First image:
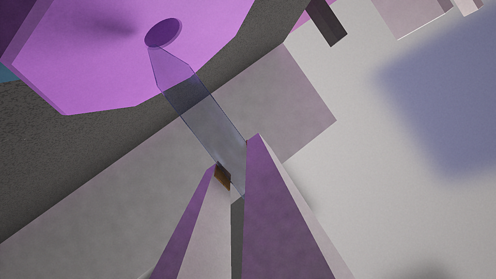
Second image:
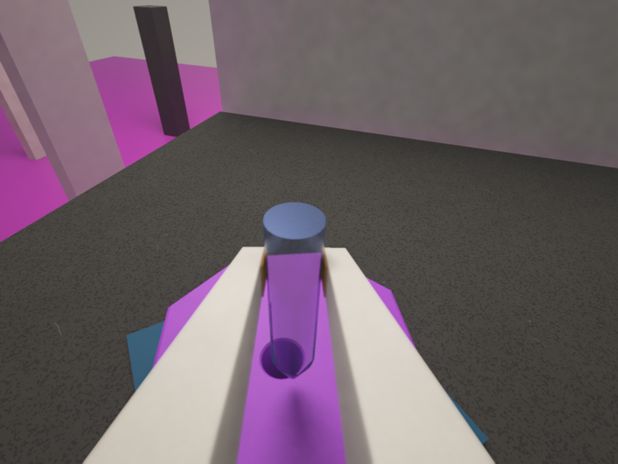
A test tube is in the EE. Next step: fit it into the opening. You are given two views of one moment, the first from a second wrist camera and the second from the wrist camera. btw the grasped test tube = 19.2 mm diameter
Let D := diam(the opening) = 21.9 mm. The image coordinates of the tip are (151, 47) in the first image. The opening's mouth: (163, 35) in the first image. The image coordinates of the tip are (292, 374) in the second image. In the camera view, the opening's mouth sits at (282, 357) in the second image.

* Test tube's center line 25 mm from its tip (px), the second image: (293, 343)
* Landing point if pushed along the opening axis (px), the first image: (142, 34)
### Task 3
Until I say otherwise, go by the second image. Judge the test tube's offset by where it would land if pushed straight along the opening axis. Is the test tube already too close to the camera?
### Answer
Yes
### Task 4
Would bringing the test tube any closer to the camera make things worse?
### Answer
Yes
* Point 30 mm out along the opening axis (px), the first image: (197, 80)
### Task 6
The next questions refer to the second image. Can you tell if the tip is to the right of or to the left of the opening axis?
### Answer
Right
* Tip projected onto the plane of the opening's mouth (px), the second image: (292, 382)
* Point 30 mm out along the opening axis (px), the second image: (281, 322)
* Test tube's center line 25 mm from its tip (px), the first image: (183, 88)
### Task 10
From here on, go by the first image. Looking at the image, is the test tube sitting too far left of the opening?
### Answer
Yes
